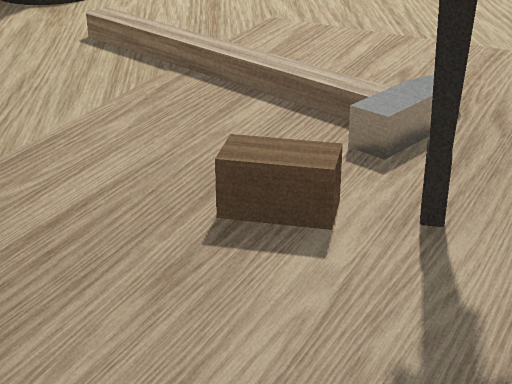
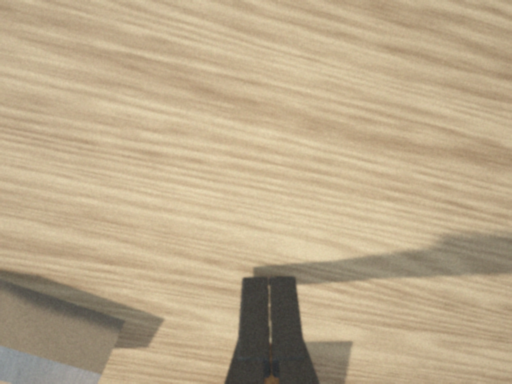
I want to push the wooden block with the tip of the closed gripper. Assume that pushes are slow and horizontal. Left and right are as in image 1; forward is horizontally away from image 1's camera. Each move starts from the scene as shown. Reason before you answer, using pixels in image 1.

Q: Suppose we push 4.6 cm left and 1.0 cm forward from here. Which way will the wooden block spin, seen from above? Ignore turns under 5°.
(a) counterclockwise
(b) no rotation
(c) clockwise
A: Center of mass: (279, 180)
Path: (432, 215) to (313, 203)
The line of the push goes through the center of mass.
That leaves almost no lever to turn it.
Answer: b

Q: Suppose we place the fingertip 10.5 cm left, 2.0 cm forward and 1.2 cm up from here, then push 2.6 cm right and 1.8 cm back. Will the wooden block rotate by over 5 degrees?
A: Center of mass: (279, 180)
Path: (168, 167) to (232, 186)
Looking along the push, its line passes 2.0 cm right of the center of mass.
Pushing on the right turns it counterclockwise.
Answer: Yes.
